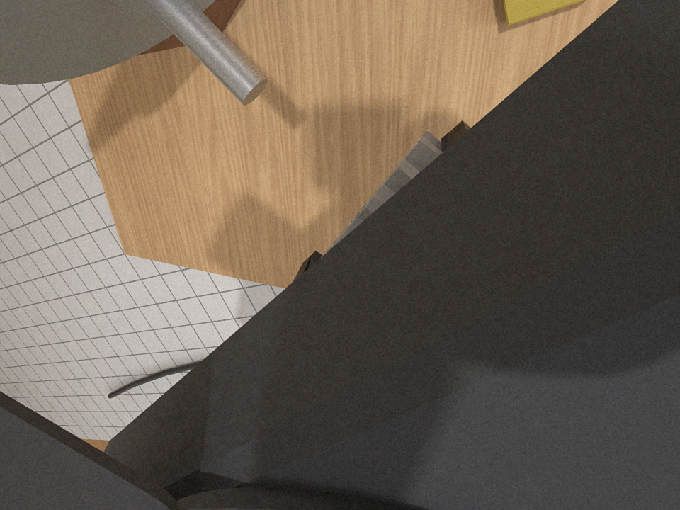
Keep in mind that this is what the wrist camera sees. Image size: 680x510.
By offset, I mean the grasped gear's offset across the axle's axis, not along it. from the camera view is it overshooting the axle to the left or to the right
to the left

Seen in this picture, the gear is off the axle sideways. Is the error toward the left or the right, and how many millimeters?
Toward the left, 2.1 mm

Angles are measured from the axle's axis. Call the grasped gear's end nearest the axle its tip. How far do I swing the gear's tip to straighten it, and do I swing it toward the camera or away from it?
3°, toward the camera

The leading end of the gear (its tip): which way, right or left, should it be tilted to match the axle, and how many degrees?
Right, 6°

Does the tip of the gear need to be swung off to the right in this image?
Yes.

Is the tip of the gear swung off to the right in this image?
No.
